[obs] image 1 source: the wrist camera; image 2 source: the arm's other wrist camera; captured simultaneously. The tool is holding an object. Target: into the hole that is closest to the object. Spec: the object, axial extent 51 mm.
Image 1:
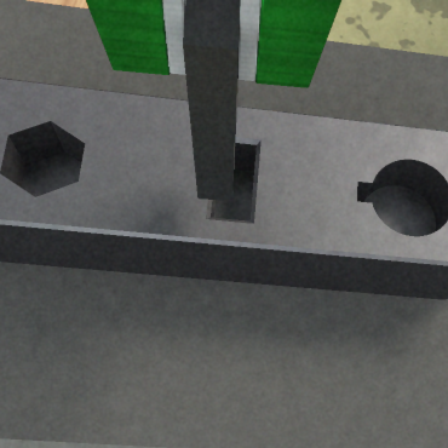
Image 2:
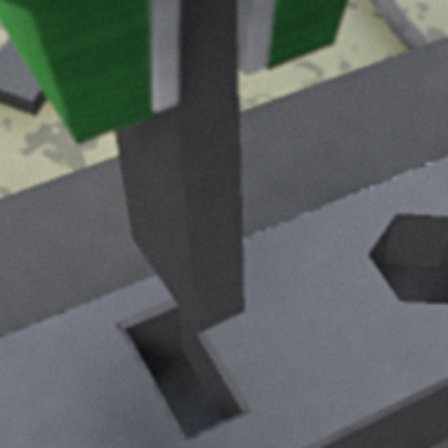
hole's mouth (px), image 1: [234, 178]
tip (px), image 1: [217, 159]
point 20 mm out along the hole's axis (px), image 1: [235, 130]
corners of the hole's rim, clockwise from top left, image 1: [218, 138], [256, 142], [250, 219], [210, 215]
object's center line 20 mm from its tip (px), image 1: [216, 109]
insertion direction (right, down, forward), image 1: [-0.14, 0.31, 0.94]
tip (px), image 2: [187, 274]
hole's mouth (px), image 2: [182, 366]
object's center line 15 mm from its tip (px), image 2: [179, 194]
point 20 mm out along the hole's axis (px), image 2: [178, 286]
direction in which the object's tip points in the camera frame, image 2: [-0.07, 0.48, 0.87]
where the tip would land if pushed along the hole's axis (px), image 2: [190, 335]
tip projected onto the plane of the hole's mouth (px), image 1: [218, 193]
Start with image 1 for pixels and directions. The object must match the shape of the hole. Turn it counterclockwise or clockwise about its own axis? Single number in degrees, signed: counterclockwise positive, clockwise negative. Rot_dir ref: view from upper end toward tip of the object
-2
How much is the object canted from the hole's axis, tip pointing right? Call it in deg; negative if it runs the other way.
0
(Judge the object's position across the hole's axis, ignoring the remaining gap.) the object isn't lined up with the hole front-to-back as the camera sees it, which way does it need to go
back, away from the camera
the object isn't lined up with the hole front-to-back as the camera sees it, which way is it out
forward, toward the camera
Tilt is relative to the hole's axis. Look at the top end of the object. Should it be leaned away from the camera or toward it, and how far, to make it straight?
Away from the camera, 4 degrees
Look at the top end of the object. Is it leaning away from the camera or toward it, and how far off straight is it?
Toward the camera, 4 degrees
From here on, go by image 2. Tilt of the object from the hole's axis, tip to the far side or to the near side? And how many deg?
3 degrees to the near side
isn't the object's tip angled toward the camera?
yes
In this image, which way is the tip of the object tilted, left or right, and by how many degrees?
Right, 2 degrees
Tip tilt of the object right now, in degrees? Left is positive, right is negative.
-2°
